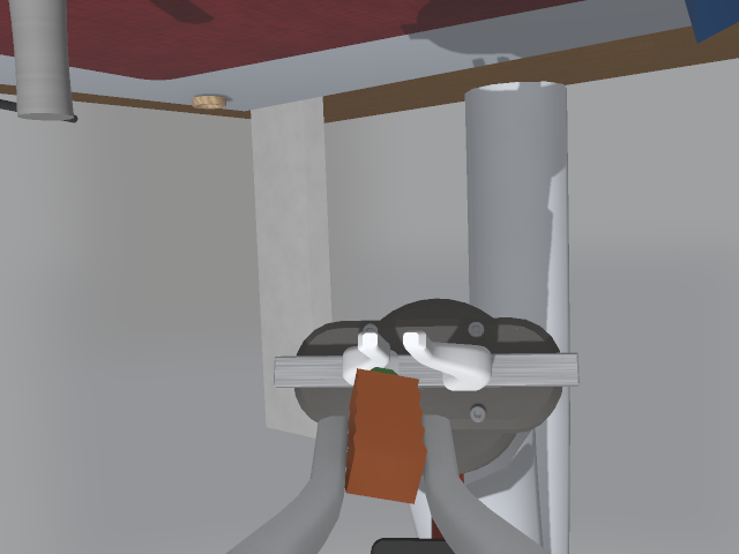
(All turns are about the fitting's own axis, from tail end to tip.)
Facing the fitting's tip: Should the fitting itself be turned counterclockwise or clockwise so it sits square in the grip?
Clockwise
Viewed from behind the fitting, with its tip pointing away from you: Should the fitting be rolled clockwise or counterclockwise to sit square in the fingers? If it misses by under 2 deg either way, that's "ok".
Counterclockwise
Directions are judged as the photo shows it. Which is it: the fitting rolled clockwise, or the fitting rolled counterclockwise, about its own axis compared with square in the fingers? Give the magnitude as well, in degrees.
12 deg clockwise
